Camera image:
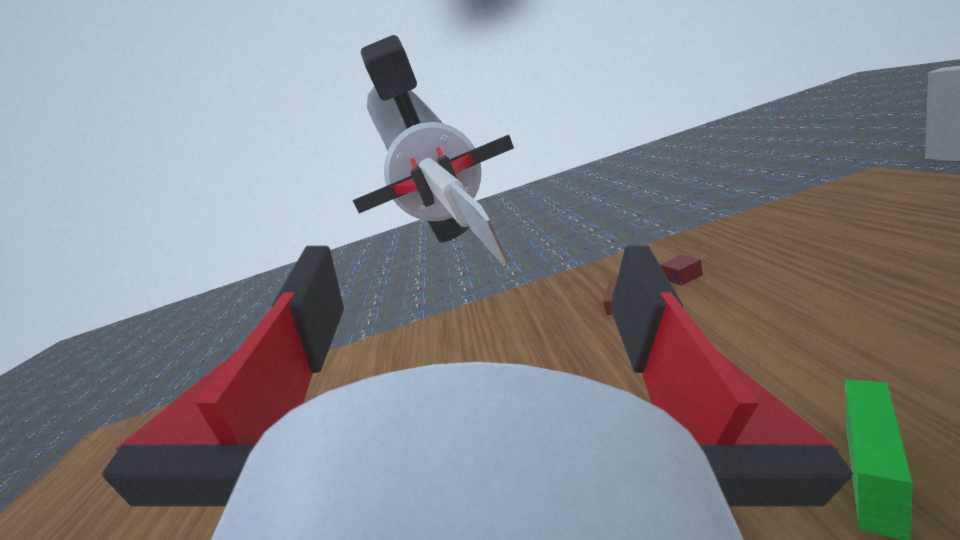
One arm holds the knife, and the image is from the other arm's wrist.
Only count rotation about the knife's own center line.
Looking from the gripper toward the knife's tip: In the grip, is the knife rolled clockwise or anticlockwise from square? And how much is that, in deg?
clockwise, 4°
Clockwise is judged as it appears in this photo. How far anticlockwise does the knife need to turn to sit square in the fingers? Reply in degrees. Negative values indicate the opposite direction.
-4
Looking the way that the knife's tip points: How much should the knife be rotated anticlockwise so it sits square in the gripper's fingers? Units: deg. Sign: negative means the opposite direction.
4
